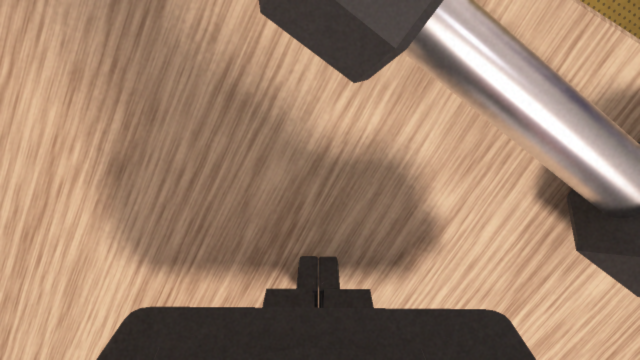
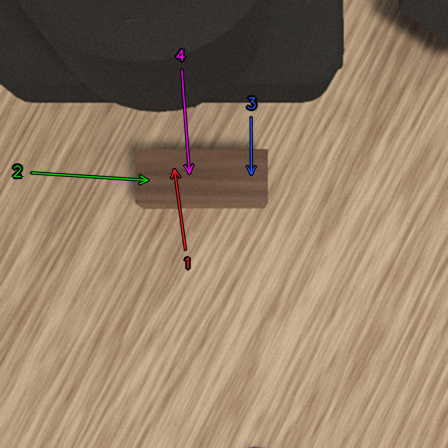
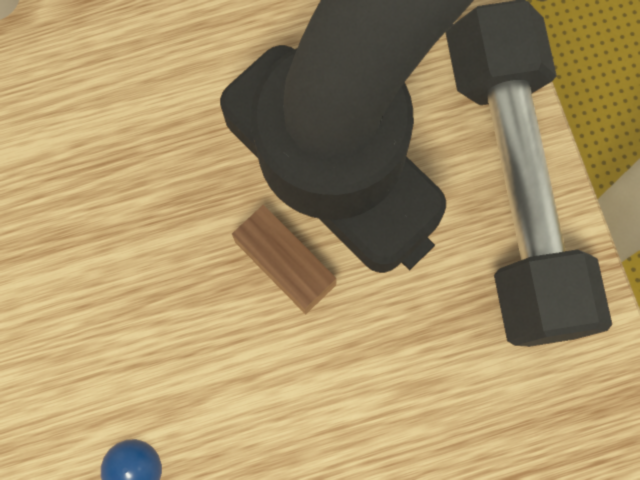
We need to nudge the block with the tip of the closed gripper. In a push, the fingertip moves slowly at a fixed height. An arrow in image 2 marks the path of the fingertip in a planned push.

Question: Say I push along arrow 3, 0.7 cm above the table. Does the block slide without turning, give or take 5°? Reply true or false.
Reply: false

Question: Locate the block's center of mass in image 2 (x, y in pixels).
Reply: (202, 180)
